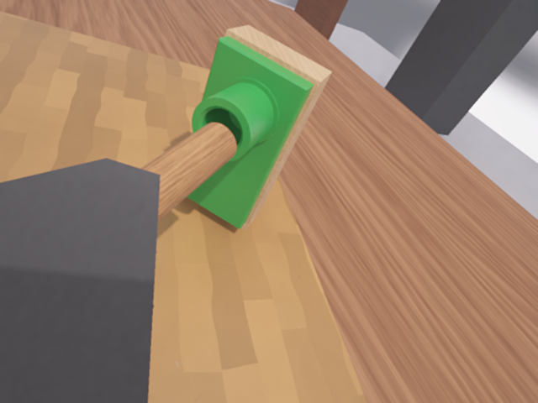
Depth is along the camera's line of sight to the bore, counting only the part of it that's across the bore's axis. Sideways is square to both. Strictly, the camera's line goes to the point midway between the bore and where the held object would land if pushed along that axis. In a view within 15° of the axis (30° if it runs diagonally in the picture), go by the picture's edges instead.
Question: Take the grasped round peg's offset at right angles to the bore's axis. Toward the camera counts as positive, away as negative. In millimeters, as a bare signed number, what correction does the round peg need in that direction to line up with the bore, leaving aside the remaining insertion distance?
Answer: -2.3

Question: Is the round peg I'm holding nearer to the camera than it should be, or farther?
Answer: It's nearer than it should be.

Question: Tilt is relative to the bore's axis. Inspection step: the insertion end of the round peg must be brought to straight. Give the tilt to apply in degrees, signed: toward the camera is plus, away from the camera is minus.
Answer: -6°

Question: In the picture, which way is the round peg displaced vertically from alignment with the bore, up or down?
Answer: Down
